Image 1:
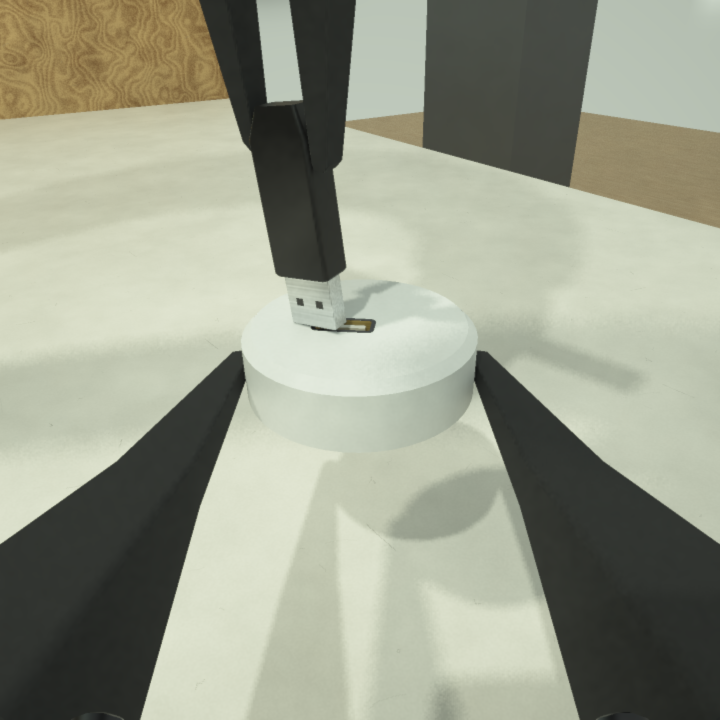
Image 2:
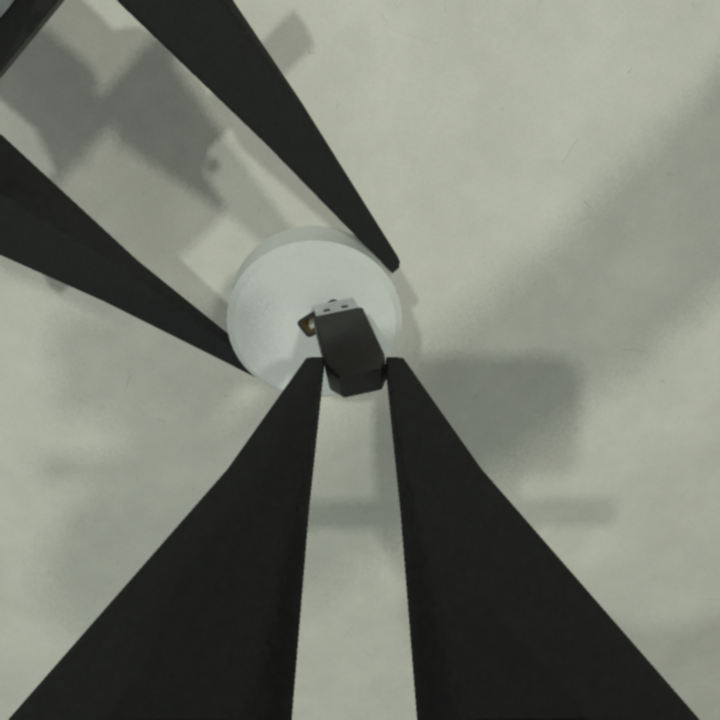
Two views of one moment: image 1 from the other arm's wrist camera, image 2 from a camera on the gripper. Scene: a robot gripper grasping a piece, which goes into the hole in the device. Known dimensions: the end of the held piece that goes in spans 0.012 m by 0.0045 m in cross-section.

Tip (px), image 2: (334, 307)

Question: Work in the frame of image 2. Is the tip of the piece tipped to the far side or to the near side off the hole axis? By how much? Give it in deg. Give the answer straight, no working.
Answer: 2 degrees to the far side
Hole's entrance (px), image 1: (343, 324)
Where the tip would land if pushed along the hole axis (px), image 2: (334, 306)

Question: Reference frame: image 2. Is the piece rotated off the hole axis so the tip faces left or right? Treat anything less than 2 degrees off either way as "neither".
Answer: Left

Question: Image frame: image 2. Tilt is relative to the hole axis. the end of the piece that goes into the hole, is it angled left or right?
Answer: left
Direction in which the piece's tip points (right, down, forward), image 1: [0.12, 0.87, 0.48]
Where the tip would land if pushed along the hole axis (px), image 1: (319, 325)
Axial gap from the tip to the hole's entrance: 0.8 mm

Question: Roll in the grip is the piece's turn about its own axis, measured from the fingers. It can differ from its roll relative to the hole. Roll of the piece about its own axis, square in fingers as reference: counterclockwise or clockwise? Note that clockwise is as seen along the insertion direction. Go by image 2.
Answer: Counterclockwise
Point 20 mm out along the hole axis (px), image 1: (340, 239)

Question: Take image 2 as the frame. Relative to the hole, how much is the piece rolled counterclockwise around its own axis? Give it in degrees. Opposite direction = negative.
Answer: -25

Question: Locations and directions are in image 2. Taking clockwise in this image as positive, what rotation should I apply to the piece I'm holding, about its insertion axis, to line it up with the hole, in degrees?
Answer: -25°
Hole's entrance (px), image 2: (321, 318)
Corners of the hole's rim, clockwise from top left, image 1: (319, 318), (371, 321), (369, 331), (314, 328)
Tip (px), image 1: (319, 322)
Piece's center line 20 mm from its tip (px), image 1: (305, 236)
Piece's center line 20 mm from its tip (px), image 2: (344, 336)

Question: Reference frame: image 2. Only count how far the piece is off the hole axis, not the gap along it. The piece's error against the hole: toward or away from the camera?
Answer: Toward

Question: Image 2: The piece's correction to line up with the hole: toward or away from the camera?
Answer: Away

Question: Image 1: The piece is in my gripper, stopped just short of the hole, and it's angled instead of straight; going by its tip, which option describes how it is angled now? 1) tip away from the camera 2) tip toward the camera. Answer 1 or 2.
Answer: 2

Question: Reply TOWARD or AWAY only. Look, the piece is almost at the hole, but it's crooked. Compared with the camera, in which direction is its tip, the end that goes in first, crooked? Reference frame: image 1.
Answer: TOWARD

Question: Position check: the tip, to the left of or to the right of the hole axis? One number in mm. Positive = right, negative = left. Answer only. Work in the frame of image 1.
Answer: -5.4

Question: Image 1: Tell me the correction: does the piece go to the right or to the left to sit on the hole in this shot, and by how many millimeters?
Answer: To the right, 5.4 millimeters
